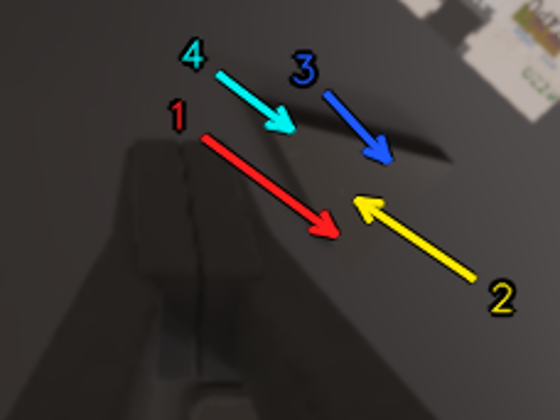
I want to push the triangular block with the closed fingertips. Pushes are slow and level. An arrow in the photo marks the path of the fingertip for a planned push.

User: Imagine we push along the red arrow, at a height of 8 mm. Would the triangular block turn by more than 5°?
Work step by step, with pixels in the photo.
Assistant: The push goes from (205, 138) to (334, 233).
In the photo, it goes mostly right.
The center of mass is at (350, 176).
The push's line passes below the center of mass.
Pushing right, below the center of mass, turns it counterclockwise.
Answer: Yes.
